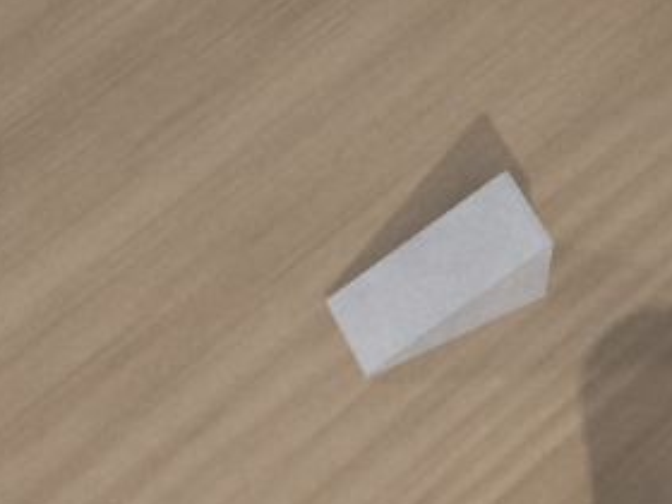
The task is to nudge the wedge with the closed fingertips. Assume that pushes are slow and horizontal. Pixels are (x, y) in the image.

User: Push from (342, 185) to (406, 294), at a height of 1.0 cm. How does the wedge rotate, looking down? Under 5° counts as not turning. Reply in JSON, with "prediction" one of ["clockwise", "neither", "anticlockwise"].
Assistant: {"prediction": "anticlockwise"}
